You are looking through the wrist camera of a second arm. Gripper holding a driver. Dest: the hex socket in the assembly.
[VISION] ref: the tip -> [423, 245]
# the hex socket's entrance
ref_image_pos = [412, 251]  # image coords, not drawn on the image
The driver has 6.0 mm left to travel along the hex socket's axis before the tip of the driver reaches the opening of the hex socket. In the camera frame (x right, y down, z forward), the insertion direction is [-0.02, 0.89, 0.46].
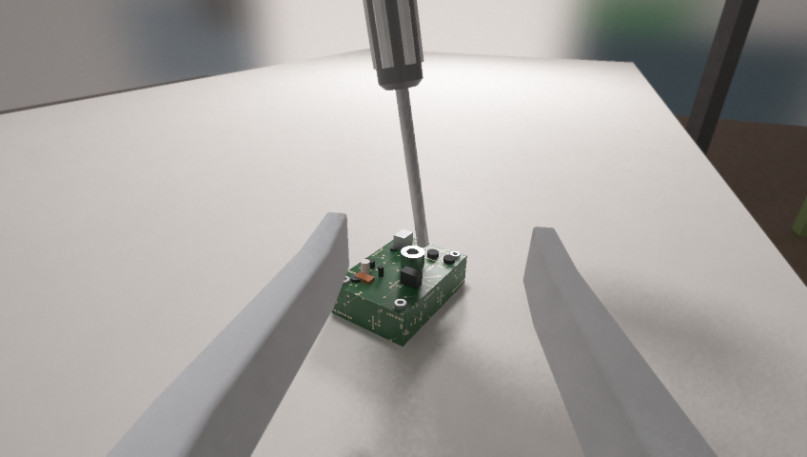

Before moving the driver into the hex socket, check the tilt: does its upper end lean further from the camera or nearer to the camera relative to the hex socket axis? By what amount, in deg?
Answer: further, 5°
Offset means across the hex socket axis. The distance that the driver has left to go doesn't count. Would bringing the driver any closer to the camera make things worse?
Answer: Yes
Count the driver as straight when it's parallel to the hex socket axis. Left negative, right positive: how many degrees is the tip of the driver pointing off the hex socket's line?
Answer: 9°
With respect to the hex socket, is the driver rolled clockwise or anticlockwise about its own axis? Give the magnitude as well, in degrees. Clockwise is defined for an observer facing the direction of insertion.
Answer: Hard to tell from this view: somewhere between 24° clockwise and 15° anticlockwise. A closer look or another angle would help.
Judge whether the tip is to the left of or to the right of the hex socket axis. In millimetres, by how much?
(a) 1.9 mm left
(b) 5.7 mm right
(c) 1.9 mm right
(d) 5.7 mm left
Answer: b
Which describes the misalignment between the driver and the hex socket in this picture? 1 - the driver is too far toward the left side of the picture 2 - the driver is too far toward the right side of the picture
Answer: 2
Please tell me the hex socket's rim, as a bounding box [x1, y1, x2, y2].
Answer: [406, 248, 418, 254]
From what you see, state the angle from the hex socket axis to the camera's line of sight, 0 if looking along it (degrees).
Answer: 60°
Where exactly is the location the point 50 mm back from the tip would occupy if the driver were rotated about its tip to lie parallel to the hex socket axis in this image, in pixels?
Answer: [427, 156]
